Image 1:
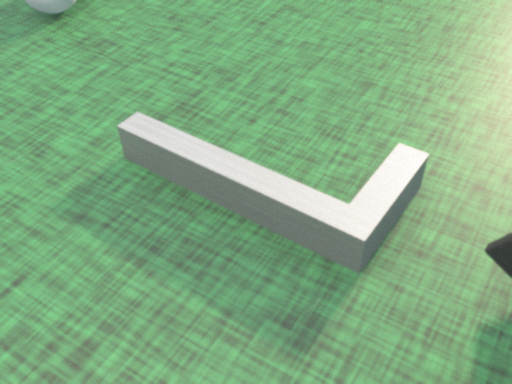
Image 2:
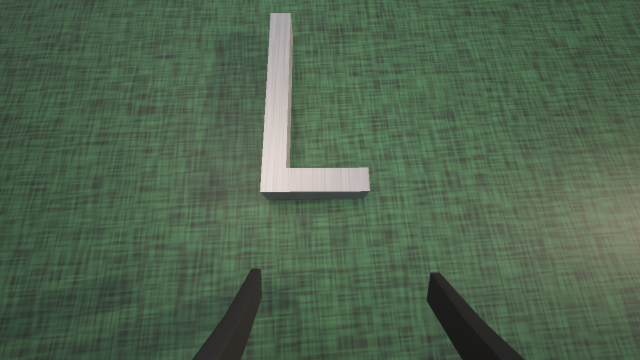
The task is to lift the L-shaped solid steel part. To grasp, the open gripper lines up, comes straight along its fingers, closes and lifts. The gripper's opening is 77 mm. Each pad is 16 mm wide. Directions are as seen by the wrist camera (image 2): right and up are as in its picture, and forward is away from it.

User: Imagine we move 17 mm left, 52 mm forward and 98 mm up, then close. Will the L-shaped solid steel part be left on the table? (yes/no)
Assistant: no

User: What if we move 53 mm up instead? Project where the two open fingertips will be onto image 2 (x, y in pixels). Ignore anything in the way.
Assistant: (261, 167) and (427, 171)
